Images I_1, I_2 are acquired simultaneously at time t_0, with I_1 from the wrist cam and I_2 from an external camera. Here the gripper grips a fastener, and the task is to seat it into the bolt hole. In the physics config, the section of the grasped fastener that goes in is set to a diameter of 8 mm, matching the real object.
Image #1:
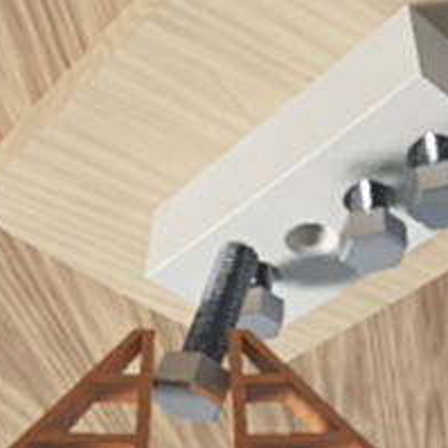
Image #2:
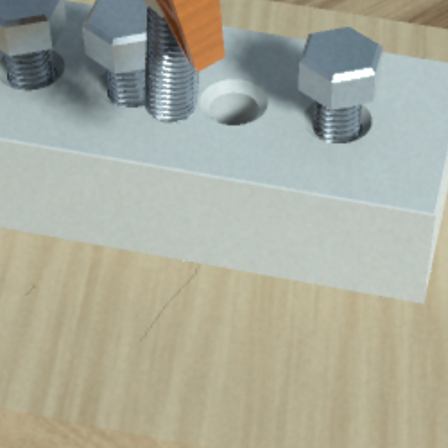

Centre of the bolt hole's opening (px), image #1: (310, 239)
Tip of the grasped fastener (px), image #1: (240, 253)
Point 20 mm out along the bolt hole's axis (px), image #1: (310, 313)
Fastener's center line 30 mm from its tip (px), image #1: (192, 381)
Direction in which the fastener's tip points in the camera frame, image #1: [0.31, -0.62, 0.72]
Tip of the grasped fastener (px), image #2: (170, 103)
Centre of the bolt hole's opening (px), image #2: (233, 102)
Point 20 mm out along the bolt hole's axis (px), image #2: (231, 8)
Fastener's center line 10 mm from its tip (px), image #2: (172, 62)
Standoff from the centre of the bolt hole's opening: 19 mm
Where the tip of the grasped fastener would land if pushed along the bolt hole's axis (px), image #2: (176, 190)
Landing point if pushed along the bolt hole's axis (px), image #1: (244, 183)
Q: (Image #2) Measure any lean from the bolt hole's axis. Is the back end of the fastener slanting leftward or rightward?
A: It slants rightward.
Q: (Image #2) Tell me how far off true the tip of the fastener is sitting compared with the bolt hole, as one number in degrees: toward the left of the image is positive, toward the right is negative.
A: 4.8°
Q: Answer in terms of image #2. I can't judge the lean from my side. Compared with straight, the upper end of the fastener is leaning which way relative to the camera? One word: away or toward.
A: toward
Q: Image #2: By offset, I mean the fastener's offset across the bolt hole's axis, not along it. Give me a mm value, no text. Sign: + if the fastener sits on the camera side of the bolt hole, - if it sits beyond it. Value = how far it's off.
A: 21
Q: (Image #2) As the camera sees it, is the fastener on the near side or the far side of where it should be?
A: the near side
